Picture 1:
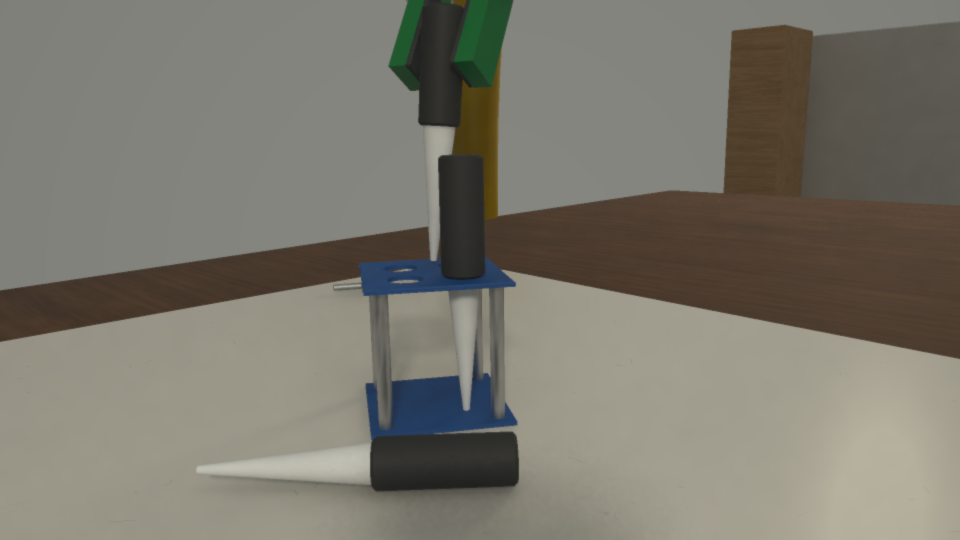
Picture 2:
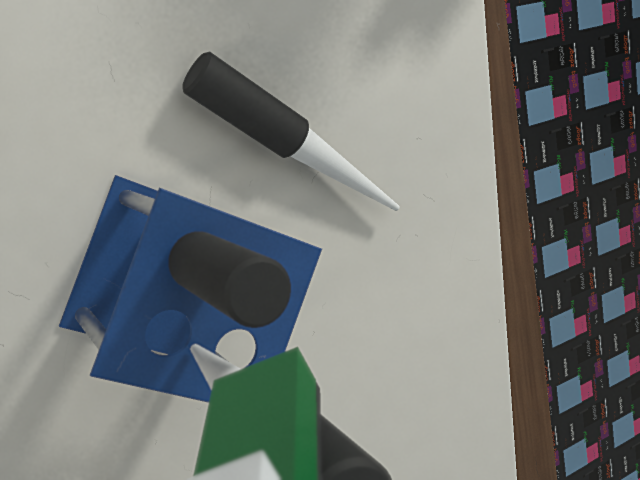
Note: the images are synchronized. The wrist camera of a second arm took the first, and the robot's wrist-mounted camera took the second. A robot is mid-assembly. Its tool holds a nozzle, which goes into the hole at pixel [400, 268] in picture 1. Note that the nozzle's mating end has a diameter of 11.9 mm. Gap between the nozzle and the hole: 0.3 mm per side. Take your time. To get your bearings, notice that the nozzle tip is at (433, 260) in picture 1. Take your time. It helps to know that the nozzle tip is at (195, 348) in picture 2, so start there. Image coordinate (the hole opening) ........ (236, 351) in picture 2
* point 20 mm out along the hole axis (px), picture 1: (397, 214)
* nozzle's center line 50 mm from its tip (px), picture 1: (439, 124)
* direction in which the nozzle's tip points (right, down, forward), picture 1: [-0.05, 0.98, 0.18]
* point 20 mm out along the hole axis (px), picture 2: (266, 374)
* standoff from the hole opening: 0.2 cm
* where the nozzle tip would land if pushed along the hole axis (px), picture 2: (192, 346)
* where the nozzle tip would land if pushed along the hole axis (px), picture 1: (433, 265)
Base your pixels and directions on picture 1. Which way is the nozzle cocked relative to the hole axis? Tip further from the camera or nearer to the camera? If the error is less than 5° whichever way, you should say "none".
none
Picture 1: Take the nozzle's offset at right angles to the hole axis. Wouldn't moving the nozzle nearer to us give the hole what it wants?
Yes
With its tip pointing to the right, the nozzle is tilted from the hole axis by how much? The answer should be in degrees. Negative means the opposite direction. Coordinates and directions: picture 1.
-4
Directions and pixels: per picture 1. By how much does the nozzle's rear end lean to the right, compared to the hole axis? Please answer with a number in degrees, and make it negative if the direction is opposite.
+4
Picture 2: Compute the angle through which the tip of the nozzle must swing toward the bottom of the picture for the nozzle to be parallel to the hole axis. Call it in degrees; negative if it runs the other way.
-1
